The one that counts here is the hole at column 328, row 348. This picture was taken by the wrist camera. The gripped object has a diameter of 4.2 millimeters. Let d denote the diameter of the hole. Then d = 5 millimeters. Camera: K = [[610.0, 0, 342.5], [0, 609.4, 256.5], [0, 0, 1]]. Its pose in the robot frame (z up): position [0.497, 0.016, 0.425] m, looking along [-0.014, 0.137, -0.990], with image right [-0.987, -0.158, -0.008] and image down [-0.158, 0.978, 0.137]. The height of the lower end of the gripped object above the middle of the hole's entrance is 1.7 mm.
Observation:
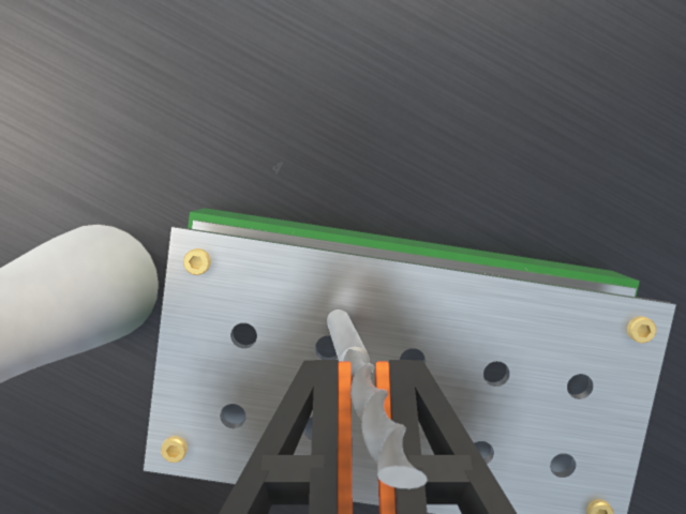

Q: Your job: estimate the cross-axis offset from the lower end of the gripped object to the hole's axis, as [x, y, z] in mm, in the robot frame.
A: [0.9, 6.1, 0.0]
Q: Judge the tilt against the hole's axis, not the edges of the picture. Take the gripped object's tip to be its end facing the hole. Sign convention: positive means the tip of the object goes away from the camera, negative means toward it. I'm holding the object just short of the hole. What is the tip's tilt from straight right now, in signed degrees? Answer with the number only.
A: 3
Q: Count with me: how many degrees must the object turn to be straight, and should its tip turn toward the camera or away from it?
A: 3 degrees, toward the camera.
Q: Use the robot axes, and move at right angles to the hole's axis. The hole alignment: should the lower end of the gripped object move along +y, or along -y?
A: +y
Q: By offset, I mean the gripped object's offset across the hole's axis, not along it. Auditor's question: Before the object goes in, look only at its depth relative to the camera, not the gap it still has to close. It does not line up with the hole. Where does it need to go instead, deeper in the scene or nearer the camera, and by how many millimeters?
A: Deeper in the scene, 6.0 mm
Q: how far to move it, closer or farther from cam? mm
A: farther, 6.0 mm
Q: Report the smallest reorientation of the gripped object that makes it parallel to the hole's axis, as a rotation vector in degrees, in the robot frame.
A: [-3, 5, 0]
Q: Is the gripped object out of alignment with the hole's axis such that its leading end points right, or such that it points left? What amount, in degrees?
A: 6 degrees left
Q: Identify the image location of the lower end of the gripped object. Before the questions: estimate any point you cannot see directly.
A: [338, 320]
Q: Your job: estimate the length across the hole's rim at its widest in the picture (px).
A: 27
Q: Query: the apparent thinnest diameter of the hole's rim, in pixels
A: 26
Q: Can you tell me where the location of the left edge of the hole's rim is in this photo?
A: [315, 347]
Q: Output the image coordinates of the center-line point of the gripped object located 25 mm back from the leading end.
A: [352, 356]
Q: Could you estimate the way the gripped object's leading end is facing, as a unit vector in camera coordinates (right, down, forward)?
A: [-0.09, -0.10, 0.99]
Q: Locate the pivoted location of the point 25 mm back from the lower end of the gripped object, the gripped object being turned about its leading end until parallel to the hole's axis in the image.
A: [335, 362]
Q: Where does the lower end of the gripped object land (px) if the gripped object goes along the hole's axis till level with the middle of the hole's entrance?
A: [338, 318]
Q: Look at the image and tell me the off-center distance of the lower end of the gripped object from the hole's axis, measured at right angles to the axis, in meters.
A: 0.0061
